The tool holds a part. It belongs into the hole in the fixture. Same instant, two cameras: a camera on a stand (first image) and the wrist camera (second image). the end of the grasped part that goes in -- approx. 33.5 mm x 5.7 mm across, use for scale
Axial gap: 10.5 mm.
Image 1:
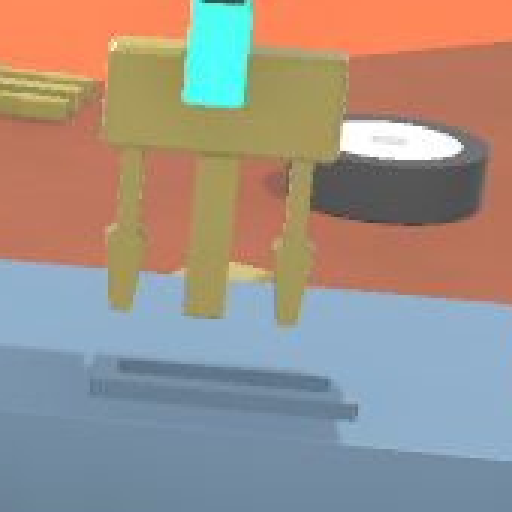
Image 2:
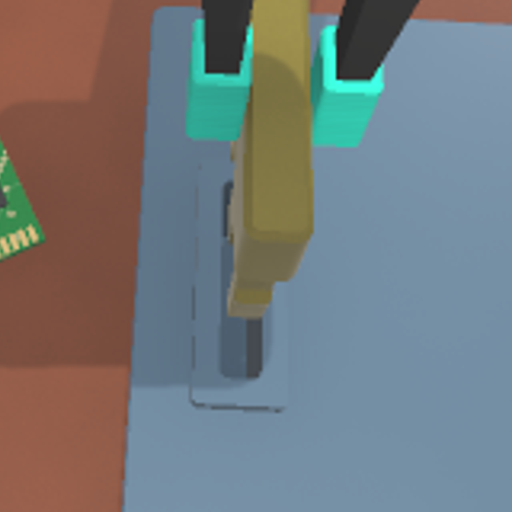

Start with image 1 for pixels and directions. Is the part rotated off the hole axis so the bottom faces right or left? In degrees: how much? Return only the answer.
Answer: 0 degrees
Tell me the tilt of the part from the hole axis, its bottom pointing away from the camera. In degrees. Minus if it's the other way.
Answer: 0
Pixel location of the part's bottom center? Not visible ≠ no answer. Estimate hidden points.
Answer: (202, 313)
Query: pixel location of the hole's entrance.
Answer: (224, 375)
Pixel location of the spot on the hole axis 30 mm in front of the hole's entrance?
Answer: (242, 201)
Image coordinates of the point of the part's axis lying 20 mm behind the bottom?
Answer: (214, 196)
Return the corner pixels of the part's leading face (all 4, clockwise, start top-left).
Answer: (111, 299), (295, 316), (295, 327), (109, 310)
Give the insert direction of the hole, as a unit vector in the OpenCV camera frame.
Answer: [-0.03, 0.93, 0.36]
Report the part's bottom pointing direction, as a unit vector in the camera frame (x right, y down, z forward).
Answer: [-0.03, 0.93, 0.36]
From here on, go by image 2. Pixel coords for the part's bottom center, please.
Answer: (245, 227)
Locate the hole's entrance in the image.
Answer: (241, 275)
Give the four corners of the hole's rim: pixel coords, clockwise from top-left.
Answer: (222, 180), (261, 182), (261, 379), (218, 377)
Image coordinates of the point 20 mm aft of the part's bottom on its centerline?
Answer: (258, 178)
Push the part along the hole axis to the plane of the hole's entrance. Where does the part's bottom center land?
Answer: (239, 249)
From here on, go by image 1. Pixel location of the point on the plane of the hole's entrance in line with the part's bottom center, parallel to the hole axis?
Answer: (196, 373)
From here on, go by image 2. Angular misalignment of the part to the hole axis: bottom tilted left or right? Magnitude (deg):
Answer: 0 degrees
